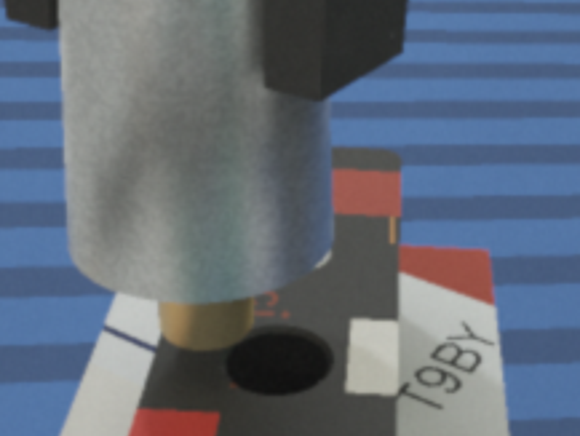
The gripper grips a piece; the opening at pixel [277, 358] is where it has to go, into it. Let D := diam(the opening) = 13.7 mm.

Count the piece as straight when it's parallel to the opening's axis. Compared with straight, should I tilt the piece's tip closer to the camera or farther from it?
Farther from the camera.
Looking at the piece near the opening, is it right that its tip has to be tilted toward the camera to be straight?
No
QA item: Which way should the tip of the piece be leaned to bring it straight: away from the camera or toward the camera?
The tip should be leaned 2° away from the camera.
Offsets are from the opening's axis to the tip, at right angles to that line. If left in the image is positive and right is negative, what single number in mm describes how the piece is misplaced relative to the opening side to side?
+9 mm
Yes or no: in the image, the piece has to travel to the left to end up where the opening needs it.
No
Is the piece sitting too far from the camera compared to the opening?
Yes
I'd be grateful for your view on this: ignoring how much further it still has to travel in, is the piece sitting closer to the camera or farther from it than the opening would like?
farther
